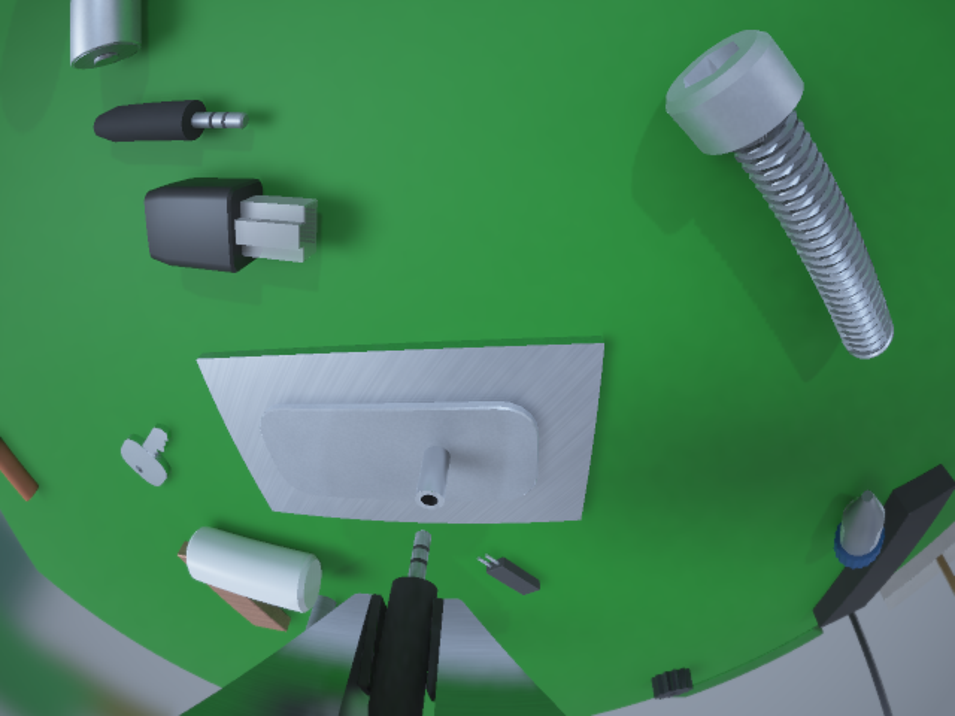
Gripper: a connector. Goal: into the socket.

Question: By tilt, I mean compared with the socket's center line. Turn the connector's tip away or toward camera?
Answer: toward

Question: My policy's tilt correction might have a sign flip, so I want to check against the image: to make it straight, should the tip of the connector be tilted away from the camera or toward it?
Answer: The tip should be tilted toward the camera.
